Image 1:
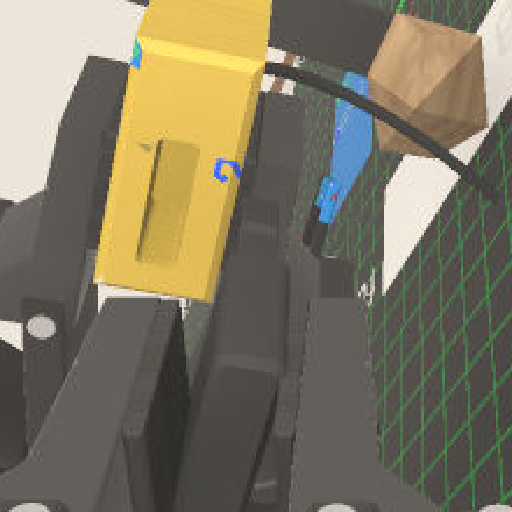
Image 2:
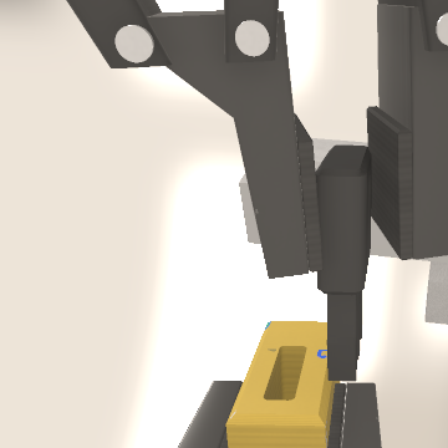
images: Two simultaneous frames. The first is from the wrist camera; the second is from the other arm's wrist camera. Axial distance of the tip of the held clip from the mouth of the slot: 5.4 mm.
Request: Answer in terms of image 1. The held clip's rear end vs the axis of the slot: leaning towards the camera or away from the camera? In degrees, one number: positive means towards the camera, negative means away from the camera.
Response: 0

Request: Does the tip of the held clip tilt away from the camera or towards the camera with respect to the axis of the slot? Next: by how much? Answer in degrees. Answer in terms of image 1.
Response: 0°

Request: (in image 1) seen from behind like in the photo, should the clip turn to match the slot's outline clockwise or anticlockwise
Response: anticlockwise

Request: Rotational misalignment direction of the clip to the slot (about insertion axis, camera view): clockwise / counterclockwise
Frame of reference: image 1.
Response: clockwise

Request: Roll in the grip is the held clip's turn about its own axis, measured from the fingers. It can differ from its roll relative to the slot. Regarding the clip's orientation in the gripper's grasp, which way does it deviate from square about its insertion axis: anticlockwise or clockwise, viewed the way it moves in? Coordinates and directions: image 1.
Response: Clockwise

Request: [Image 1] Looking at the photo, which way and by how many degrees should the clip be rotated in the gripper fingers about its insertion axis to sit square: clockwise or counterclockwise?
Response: counterclockwise, 16°

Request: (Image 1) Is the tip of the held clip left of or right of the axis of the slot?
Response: right

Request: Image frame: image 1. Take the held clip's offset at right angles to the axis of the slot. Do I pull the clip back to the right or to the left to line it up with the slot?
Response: left

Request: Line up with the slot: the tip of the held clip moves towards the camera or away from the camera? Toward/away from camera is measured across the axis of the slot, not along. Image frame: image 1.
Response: towards

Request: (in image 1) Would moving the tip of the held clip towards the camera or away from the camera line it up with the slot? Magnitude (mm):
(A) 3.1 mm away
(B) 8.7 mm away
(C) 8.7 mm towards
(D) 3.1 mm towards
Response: D
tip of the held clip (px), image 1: (247, 253)
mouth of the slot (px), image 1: (167, 205)
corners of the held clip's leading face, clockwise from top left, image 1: (243, 195), (280, 203), (250, 309), (214, 302)
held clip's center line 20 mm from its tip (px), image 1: (239, 335)
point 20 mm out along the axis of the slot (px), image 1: (149, 279)
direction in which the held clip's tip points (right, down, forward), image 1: [-0.07, -0.40, 0.91]
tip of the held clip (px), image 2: (346, 356)
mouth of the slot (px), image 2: (286, 370)
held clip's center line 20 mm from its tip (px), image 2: (346, 266)
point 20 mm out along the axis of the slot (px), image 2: (282, 285)
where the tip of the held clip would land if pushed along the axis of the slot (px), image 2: (346, 378)
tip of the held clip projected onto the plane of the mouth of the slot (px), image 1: (248, 235)
